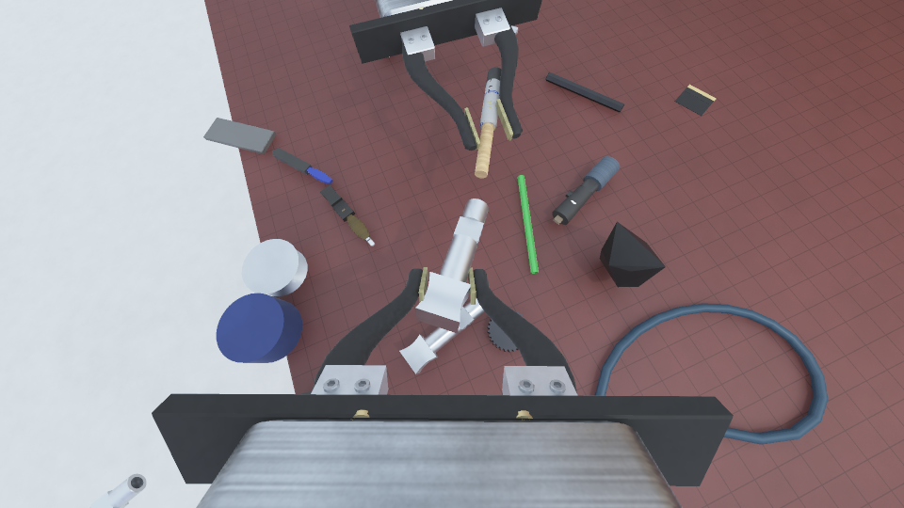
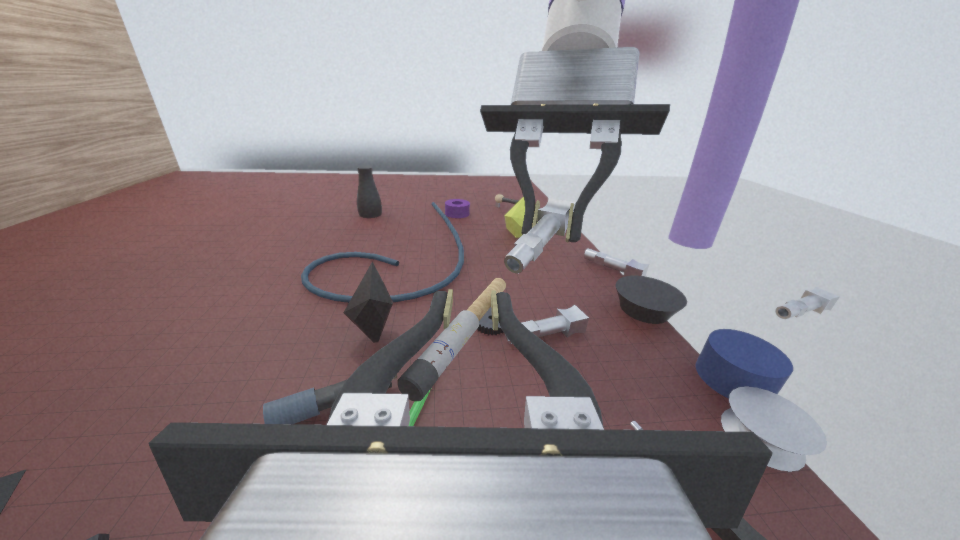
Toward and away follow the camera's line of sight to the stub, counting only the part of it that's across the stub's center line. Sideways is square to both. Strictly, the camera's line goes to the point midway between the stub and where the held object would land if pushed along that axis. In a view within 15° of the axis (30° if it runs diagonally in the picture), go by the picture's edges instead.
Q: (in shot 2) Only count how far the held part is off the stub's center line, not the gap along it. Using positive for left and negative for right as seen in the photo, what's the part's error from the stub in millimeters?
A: +1 mm
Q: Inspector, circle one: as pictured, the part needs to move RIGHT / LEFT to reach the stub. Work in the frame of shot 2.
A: Right
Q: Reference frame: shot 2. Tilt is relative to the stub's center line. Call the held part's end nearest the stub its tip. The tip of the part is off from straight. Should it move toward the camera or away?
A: toward
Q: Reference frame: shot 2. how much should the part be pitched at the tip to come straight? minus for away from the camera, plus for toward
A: +15°
